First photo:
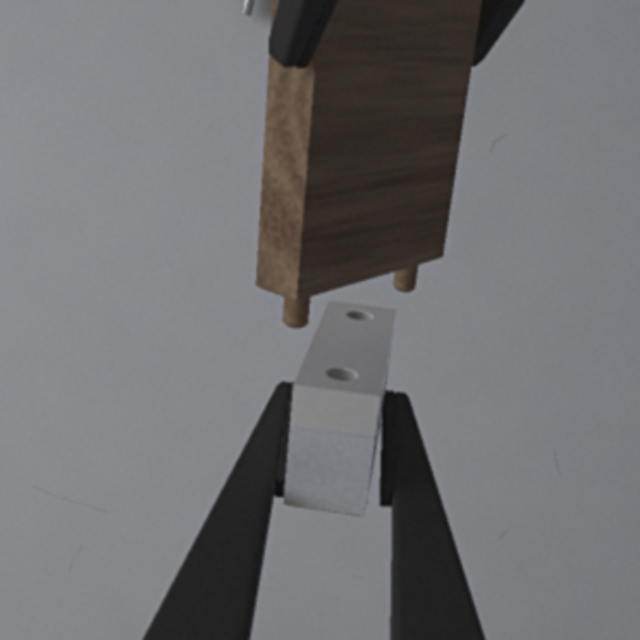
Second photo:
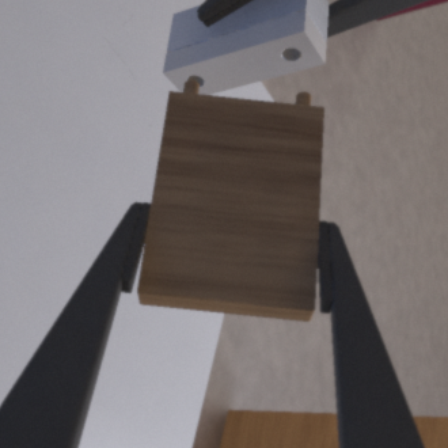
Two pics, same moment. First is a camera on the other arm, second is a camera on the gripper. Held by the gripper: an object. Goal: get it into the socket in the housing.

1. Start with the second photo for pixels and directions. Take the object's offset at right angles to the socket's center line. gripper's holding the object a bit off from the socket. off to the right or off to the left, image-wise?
to the right
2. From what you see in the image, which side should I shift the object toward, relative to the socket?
The left
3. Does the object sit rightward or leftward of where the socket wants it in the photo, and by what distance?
Rightward, 2.5 mm
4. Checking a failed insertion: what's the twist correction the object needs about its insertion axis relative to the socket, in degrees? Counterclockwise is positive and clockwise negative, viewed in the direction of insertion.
32°
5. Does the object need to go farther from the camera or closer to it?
Farther from the camera, by 1.4 mm.
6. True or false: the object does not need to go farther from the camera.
False
